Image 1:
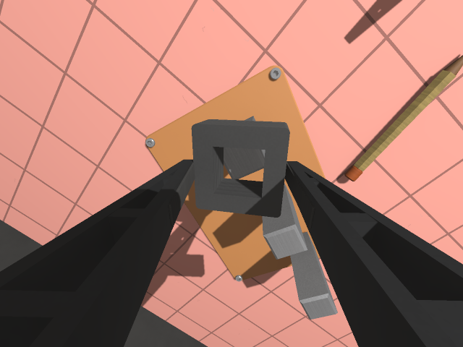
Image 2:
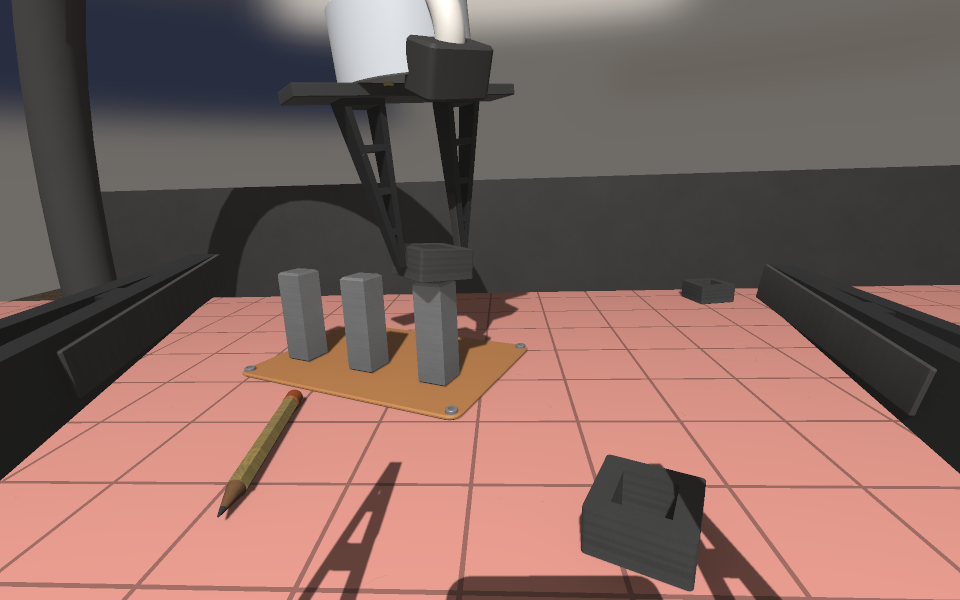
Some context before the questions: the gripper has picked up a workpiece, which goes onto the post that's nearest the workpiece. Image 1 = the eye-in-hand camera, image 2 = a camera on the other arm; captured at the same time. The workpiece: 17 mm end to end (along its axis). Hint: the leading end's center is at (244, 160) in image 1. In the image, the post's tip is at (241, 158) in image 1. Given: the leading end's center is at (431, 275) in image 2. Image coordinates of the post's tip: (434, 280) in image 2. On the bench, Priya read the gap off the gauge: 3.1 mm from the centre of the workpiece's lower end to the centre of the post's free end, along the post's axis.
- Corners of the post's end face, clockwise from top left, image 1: (218, 151), (249, 136), (263, 166), (234, 179)
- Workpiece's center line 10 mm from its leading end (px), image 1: (240, 167)
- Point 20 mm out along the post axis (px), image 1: (237, 174)
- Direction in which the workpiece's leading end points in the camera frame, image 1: [0.18, -0.36, 0.92]
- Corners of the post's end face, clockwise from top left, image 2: (415, 282), (429, 277), (452, 278), (438, 284)
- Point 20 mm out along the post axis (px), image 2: (432, 246)
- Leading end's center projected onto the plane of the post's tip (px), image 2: (432, 281)
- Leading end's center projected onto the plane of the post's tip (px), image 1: (244, 158)
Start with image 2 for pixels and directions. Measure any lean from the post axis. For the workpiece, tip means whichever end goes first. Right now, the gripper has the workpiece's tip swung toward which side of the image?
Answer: Left
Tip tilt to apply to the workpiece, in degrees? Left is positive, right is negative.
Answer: -5°
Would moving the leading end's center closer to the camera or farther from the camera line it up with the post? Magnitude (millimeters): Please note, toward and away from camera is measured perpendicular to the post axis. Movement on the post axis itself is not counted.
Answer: 1.1 mm farther
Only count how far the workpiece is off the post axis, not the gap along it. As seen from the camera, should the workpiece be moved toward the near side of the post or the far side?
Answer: far
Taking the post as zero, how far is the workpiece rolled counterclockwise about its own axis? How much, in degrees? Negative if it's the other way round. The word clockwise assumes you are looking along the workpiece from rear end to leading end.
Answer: -28
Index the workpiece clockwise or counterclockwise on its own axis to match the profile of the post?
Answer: Counterclockwise
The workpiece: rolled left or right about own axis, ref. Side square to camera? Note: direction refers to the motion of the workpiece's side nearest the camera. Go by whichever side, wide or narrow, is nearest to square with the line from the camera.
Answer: Right
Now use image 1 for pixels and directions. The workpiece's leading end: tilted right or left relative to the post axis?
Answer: Right
